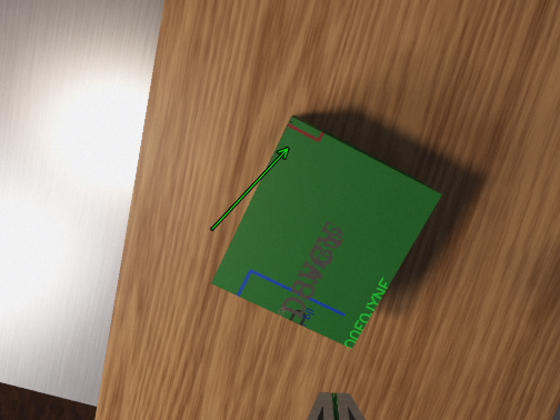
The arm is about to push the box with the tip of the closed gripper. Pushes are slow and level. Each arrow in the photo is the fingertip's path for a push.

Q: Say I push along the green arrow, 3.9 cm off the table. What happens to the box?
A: It slides, and turns clockwise by about 10° (seen from above).
